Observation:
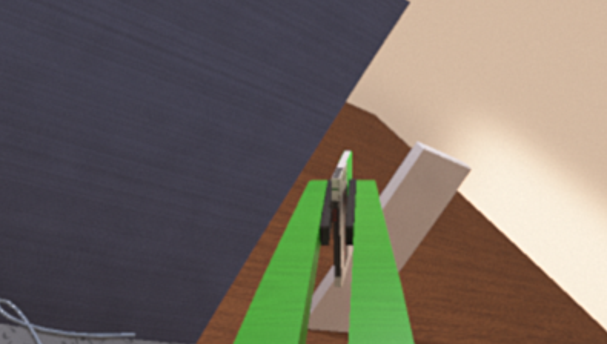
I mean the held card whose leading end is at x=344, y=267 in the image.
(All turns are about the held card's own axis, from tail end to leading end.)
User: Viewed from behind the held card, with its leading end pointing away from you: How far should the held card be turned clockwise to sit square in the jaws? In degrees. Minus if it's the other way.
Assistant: -6
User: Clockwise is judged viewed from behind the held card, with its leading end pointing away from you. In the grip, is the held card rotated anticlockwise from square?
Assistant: no
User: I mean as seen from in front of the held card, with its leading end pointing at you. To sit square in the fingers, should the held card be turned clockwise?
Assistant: yes
